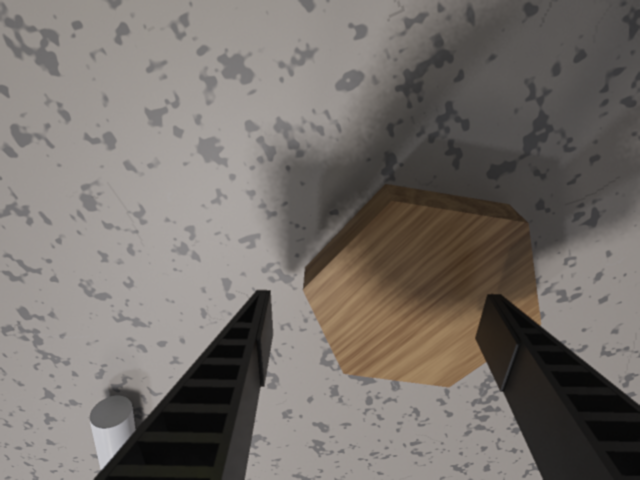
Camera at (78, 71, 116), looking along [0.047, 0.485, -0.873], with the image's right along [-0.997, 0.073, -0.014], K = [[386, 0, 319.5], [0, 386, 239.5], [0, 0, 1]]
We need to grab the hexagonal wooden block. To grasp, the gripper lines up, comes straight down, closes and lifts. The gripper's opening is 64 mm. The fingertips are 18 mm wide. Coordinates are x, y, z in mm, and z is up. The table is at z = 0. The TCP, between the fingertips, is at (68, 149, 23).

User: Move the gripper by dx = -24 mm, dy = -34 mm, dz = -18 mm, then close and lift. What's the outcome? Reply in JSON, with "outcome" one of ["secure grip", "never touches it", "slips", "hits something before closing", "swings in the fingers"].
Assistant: {"outcome": "slips"}
